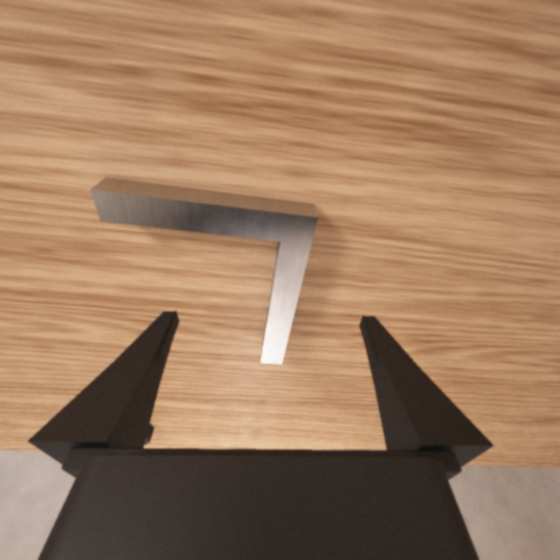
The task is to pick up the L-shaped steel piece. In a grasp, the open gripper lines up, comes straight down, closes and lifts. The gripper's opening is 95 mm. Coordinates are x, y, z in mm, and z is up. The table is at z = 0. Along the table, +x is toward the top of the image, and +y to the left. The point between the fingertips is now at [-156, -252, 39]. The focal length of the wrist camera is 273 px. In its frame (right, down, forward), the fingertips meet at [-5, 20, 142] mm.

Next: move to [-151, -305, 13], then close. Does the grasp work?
No.

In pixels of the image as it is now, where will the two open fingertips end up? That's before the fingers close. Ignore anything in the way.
[280, 275] and [441, 280]

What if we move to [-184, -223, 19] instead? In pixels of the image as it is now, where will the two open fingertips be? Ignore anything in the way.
[152, 322] and [301, 325]

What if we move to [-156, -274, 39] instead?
[220, 315] and [402, 319]
